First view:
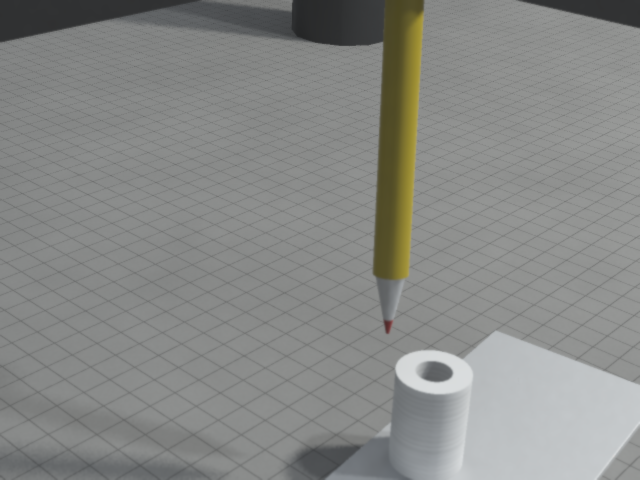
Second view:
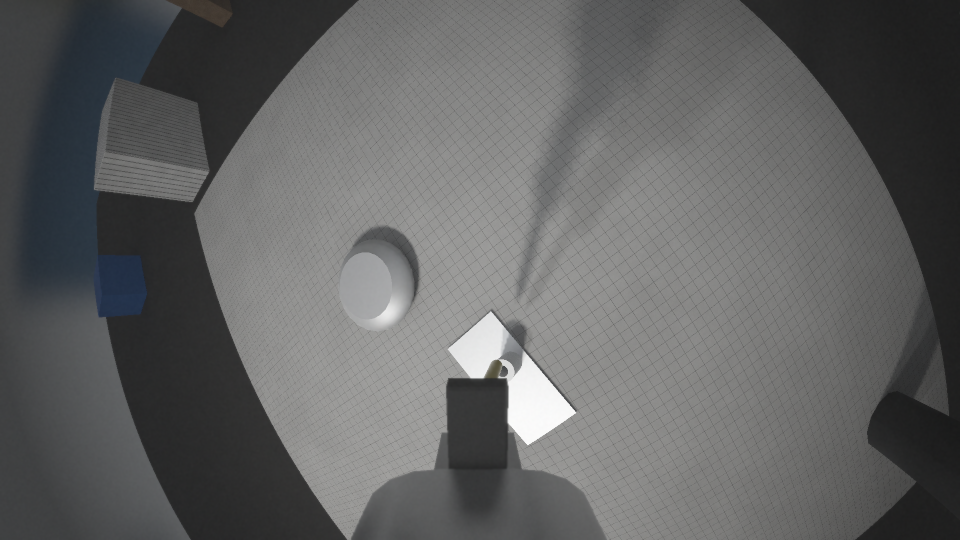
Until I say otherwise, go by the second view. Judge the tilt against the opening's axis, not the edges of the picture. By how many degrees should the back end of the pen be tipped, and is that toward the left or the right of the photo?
10°, toward the left.
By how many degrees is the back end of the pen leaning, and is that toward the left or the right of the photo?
10°, toward the right.
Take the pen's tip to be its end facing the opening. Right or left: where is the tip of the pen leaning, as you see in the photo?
left
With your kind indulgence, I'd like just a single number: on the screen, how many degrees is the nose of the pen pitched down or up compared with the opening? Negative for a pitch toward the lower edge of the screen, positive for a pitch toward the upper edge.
+2°
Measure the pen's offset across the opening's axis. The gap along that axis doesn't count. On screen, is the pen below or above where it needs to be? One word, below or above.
above
